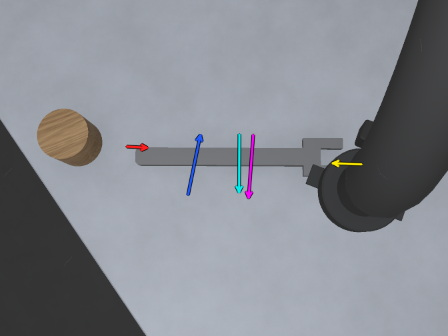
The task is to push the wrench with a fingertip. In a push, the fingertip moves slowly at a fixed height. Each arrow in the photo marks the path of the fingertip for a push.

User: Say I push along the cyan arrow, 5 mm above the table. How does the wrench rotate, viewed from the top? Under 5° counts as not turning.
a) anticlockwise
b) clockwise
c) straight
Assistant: a
